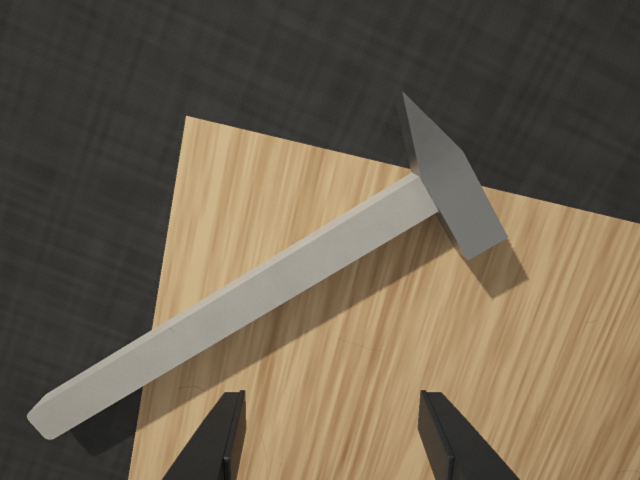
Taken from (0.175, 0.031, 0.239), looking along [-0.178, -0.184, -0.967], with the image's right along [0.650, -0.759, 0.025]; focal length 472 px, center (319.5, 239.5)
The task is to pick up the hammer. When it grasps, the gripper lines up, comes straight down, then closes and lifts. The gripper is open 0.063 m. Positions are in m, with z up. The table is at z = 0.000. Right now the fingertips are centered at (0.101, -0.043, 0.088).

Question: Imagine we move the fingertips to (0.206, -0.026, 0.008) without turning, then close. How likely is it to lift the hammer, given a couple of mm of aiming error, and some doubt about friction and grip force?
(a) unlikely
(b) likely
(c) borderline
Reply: b

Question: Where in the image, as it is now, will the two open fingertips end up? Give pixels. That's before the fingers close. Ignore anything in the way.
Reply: (374, 142) and (504, 143)

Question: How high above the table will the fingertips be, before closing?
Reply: 0.008 m

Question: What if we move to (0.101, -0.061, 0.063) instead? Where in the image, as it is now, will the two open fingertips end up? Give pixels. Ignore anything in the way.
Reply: (286, 397) and (435, 397)

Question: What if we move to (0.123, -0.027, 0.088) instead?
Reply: (247, 341) and (426, 342)
